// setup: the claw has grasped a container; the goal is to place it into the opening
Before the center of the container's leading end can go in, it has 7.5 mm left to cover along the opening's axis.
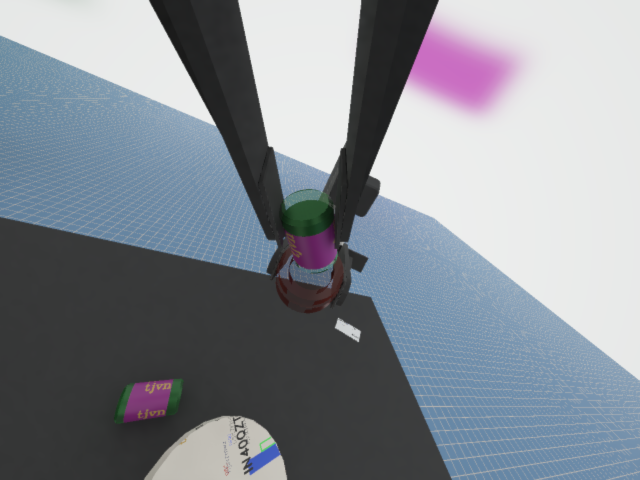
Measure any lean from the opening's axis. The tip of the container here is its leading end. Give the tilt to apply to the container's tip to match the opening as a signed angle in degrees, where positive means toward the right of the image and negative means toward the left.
-19°

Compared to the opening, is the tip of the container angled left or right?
Right.

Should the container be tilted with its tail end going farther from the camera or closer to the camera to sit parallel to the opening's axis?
Closer

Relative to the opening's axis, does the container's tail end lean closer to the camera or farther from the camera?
Farther

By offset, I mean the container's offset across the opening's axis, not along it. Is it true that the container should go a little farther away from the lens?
No

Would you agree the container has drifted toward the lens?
No

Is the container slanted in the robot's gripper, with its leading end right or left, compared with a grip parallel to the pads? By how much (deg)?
Right, 7°
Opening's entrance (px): (312,267)
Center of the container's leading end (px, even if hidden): (316,257)
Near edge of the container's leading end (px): (310,272)
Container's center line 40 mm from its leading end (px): (305,206)
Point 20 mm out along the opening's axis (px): (318,252)
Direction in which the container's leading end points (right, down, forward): [0.11, 0.65, 0.75]
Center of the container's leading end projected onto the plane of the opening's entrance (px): (314,262)
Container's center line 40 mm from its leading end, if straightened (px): (331,216)
